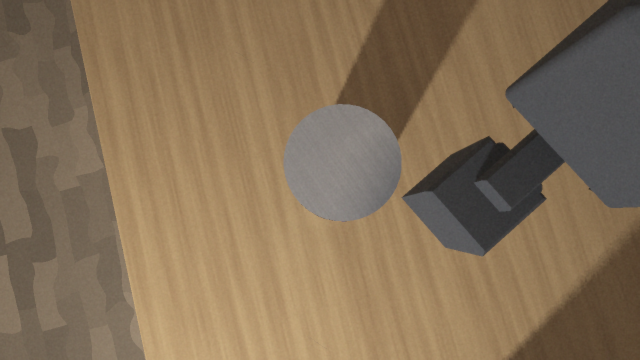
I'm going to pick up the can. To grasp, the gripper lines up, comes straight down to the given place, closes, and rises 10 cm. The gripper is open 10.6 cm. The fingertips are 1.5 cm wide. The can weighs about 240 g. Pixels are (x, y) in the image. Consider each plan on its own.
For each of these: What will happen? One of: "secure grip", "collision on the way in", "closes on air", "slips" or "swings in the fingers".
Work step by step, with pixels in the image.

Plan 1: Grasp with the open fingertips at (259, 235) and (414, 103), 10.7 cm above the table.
Way in: clear.
The fingers overlap it by 2.7 cm from their tips.
Width at the pads: 5.2 cm
Once gripped, the pads press on it head-on.
Weight: about 240 g
Center of mass: (336, 177), 0.1 cm horizontally from the middle of where it's gripped
The pads can hold that.
Answer: secure grip

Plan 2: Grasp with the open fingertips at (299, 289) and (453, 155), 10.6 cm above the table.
Way in: clear.
The fingers overlap it by 2.8 cm from their tips.
They meet a corner or a slope.
That's too steep for friction to hold.
Answer: slips
